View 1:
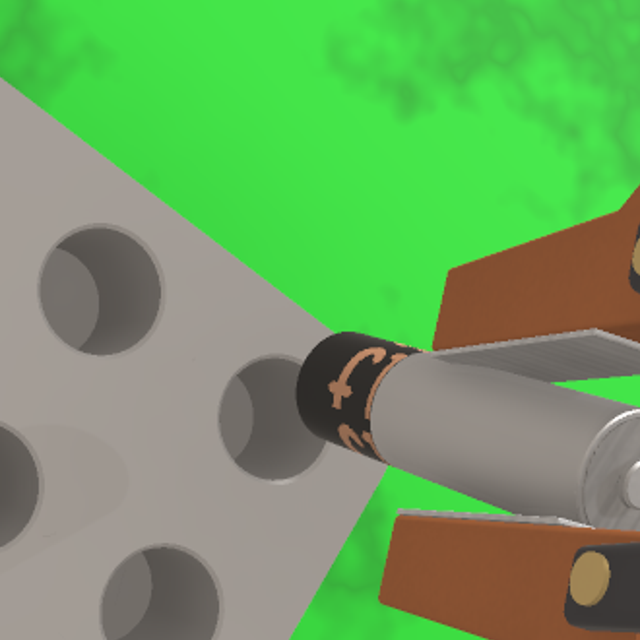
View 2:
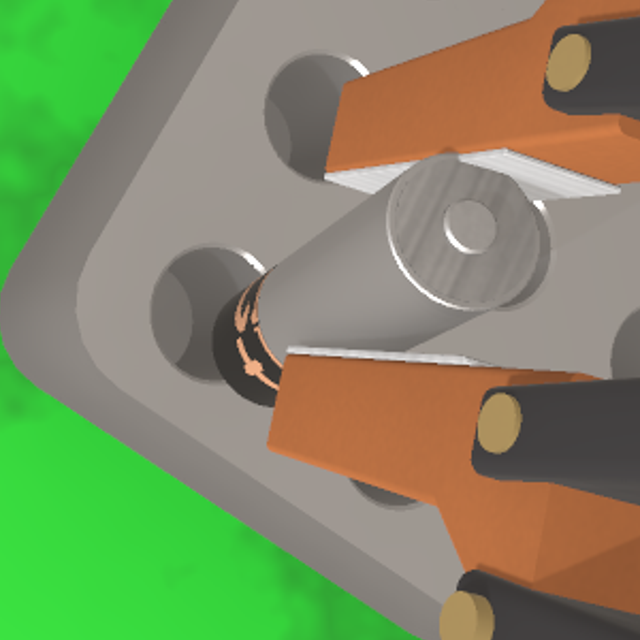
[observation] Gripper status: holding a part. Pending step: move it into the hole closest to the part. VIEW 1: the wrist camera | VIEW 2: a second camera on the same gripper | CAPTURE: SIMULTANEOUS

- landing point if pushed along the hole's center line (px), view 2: [209, 348]
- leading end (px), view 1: [341, 386]
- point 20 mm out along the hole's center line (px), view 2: [290, 307]
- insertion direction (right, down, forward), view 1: [-0.35, 0.02, 0.94]
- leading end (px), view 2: [270, 346]
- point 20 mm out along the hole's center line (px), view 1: [348, 421]
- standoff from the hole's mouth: 16 mm
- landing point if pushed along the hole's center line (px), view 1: [284, 387]
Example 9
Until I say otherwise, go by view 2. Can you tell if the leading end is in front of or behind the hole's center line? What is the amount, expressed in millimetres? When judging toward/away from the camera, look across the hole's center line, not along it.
1 mm in front
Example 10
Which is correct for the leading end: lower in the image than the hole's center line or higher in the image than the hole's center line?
lower
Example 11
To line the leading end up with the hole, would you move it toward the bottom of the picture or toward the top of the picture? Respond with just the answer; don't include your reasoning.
up
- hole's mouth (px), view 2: [215, 313]
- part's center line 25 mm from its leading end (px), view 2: [353, 296]
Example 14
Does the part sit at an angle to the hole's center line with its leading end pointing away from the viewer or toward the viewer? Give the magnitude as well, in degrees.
6° away
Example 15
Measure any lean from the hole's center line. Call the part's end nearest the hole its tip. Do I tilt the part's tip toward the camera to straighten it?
Yes.
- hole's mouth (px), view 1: [277, 419]
